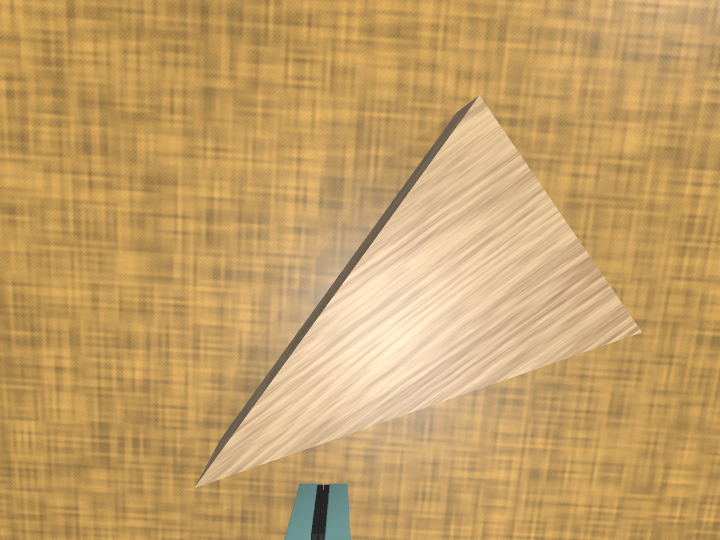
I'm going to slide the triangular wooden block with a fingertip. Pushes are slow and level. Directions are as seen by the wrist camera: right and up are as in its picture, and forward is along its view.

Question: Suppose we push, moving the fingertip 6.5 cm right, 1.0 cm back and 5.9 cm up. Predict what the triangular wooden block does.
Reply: It slides, and turns counterclockwise by about 10° (seen from above).
